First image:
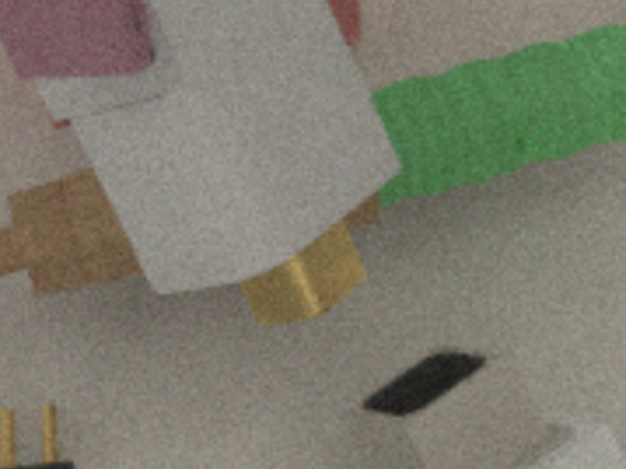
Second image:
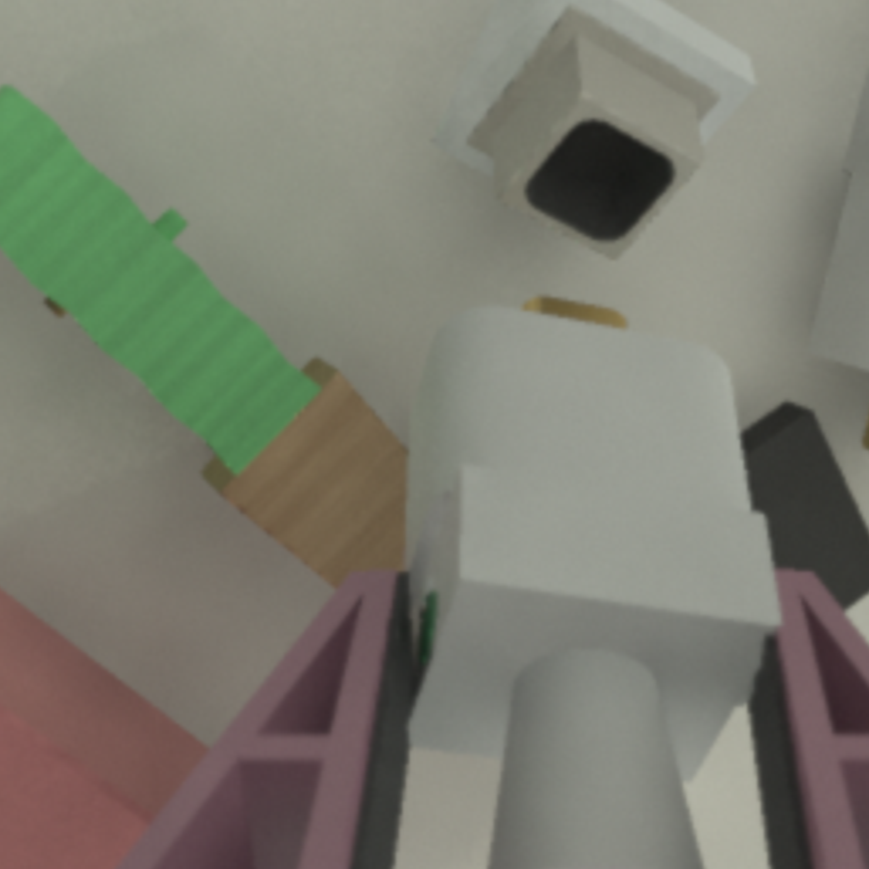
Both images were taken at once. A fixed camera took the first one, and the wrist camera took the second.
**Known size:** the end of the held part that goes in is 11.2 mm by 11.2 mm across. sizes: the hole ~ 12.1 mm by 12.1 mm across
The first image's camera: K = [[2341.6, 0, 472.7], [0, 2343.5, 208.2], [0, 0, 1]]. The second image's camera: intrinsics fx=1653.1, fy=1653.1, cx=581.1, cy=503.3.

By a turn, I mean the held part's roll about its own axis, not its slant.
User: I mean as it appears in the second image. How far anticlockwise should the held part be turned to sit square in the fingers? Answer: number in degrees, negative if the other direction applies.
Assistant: 16
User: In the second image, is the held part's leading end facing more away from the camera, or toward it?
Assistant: Away
